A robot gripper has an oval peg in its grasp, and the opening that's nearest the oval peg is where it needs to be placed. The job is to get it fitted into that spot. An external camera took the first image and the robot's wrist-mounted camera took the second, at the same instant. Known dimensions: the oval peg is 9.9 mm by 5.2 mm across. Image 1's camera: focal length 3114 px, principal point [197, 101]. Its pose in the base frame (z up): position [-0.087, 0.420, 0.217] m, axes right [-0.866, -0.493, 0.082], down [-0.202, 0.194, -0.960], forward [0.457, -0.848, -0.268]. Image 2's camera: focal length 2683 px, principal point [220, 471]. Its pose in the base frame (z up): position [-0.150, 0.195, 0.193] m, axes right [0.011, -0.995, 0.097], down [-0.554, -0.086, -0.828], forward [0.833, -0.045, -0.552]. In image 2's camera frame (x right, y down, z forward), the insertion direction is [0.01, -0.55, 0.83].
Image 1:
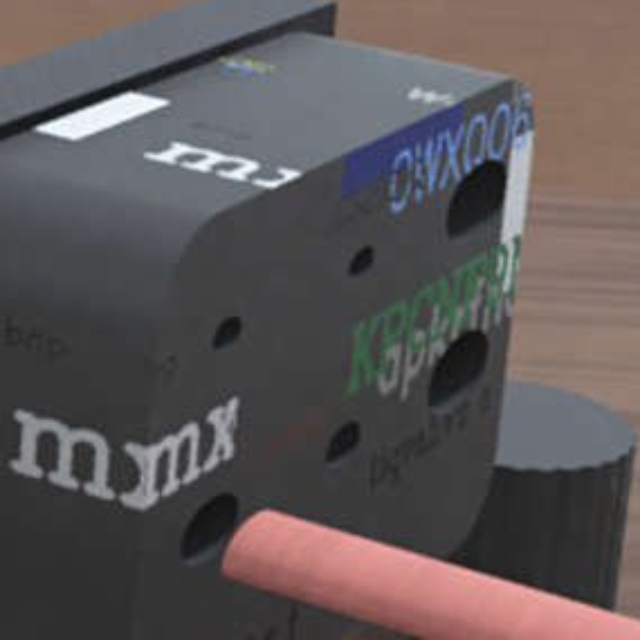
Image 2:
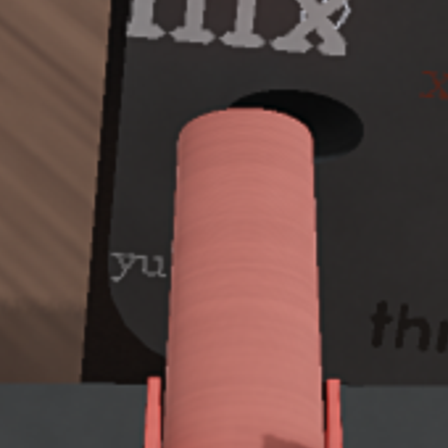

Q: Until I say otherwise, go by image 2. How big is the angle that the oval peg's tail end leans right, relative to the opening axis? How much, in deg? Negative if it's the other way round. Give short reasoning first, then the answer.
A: Tip at [245, 140]
30 mm back along its center line: [243, 348]
If it were straight, that would be at [243, 348]
The difference has a component of 0.0 px left
At about 15.38 px/mm, that's 0.0 / 15.38 = 0.0 mm
Its tail end leans asin(0.0 / 30) = 0° that way
=> 0
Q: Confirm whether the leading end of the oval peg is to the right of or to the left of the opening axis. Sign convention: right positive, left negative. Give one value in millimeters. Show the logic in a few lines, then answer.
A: Tip at [245, 140], opening at [292, 127]
Gap along the axis ≈ 6.1 mm
Pushed straight in, it lands at [245, 104]
Its miss has a component of 46.9 px left
Scale that way ≈ 13.09 px/mm
Offset = 46.9 / 13.09 = 3.6 mm
=> -3.6
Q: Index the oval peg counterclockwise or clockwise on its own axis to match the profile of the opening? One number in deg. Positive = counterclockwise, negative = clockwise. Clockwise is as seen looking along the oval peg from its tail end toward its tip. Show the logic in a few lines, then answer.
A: Across its tip, its midline runs from [179, 140] to [310, 140]
Matched to the opening, that would run from [180, 134] to [310, 146]
So it's rolled about 6° counterclockwise
=> -6
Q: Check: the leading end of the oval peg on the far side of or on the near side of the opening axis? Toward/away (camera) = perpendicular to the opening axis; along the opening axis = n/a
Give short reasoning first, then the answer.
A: Image 2: tip at [245, 140], opening at [292, 127]
Image 1: tip at [249, 543], opening at [209, 528]
Let g be the gap along the axis, d the offset away from image 2's camera, and s the offset to the right in image 2
s ≈ -3.6 mm
In image 2 it looks 0.9 mm out along the axis: 0.44 g + 0.9 d + 0.02 s = 0.9
In image 1 it looks 3.8 mm out along the axis: 0.91 g + 0.23 d + 0.36 s = 3.8
Solving: g = 6.1 mm, d = -1.9 mm
=> Near side
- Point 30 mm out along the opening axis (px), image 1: [504, 618]
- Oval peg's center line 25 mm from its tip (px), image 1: [500, 620]
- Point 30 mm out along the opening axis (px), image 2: [297, 326]
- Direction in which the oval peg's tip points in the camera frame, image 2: [0.01, -0.55, 0.83]
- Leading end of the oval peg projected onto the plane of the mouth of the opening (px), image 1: [190, 526]
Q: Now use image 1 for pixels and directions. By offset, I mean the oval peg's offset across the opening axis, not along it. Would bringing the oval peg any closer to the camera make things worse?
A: Yes
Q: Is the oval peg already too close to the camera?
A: Yes
